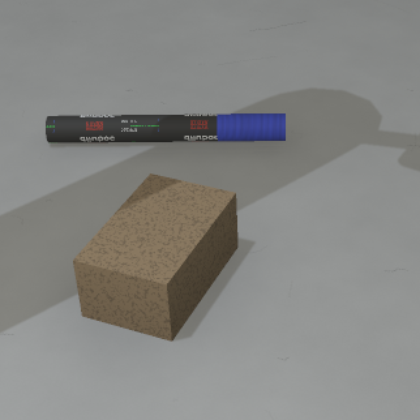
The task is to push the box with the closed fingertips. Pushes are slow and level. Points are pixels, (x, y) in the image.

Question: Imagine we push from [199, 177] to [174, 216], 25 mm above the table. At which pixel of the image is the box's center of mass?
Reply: [160, 253]

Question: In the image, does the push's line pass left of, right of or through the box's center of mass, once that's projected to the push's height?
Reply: Through it

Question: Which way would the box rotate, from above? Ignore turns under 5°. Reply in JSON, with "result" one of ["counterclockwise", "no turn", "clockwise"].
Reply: {"result": "no turn"}
